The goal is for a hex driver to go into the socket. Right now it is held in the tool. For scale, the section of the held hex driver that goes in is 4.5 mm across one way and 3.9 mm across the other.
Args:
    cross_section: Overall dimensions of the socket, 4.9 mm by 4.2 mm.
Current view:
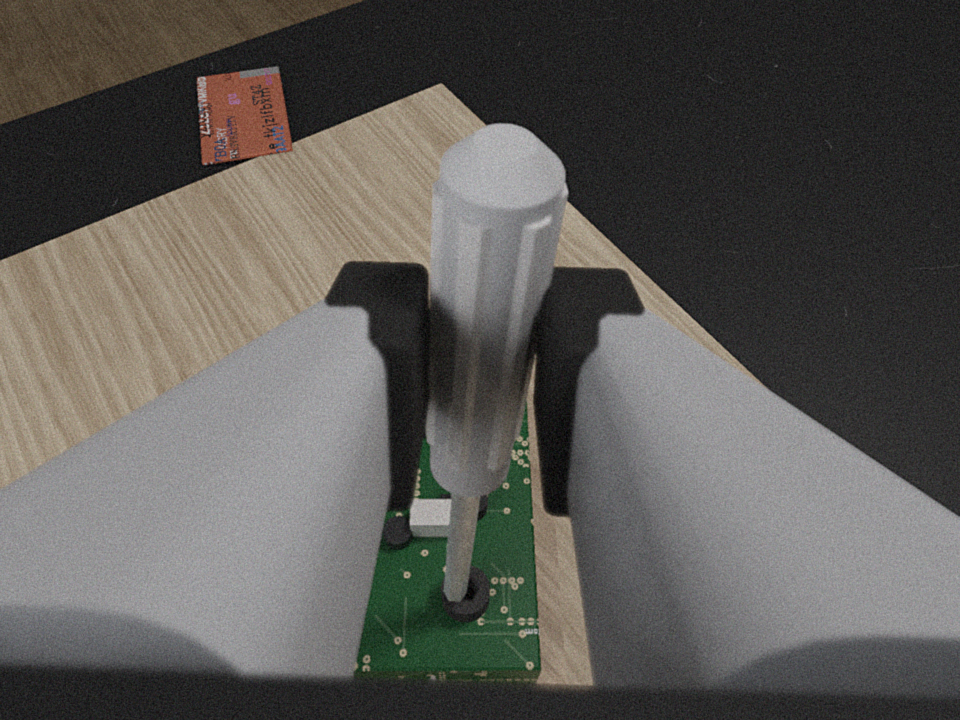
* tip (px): (455,592)
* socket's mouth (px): (465,588)
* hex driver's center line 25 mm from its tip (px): (461,534)
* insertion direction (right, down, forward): [-0.01, 0.56, 0.83]
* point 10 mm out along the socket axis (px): (465,573)
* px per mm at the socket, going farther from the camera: 5.0
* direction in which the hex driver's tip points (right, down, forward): [-0.06, 0.64, 0.76]
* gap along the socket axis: 3.8 mm
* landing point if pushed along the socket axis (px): (455,597)
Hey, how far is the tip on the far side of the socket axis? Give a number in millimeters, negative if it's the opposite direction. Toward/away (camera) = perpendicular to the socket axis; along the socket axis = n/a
-1.6
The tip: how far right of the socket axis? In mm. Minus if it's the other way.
-2.1
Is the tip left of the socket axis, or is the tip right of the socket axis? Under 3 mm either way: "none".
none
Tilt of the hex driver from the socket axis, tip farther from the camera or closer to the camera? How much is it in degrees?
6° closer
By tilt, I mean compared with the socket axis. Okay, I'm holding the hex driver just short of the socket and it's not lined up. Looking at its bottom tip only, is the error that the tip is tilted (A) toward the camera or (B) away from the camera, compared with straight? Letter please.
A
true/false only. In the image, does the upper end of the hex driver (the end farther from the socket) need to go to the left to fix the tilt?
true
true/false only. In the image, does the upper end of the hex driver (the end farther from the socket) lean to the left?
false
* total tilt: 7°
